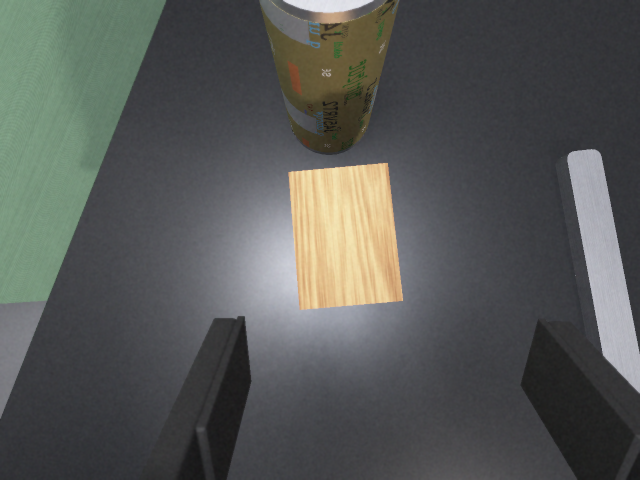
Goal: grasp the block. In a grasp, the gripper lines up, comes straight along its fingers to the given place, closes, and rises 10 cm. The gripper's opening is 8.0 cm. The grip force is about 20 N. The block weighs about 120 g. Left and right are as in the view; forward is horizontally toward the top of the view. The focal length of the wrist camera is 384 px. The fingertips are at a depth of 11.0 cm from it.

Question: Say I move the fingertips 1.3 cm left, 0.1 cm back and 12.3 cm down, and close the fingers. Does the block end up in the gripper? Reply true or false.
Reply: false

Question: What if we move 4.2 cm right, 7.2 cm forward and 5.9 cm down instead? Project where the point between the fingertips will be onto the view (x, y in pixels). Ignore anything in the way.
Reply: (457, 167)

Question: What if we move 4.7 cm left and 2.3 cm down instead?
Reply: (242, 338)

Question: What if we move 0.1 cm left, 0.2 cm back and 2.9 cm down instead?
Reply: (373, 341)

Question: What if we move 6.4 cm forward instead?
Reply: (383, 136)
